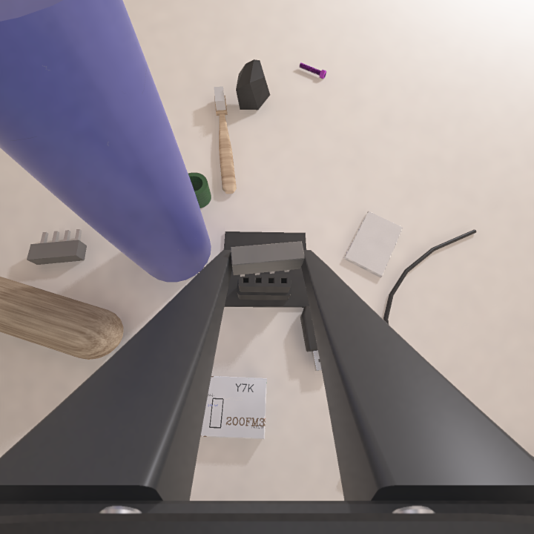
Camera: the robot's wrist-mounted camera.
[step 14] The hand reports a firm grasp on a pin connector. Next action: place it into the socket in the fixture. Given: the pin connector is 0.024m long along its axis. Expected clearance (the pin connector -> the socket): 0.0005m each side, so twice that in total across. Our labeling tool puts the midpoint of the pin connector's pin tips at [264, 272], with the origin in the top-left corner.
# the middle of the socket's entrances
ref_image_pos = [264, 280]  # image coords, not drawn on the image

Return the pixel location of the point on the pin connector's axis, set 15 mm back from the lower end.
[266, 260]

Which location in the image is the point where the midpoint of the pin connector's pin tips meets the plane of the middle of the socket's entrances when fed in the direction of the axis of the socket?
[263, 284]

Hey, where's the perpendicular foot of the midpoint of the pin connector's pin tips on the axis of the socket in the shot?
[265, 267]

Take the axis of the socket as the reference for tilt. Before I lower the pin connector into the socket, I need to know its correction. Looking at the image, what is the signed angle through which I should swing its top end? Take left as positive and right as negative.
2.4°

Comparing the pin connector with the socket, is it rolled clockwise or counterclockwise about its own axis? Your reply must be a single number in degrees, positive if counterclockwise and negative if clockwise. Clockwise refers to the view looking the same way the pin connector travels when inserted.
7.6

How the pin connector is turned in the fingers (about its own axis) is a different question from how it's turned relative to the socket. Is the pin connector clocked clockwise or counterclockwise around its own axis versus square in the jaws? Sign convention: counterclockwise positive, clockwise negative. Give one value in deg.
7.6

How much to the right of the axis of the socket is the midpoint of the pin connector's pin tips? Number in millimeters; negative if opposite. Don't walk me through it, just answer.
-0.5

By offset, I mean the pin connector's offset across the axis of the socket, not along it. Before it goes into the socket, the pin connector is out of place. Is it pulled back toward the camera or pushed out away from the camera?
Pulled back

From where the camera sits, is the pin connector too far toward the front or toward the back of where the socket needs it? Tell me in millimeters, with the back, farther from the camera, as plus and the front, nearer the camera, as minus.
-2.9 mm
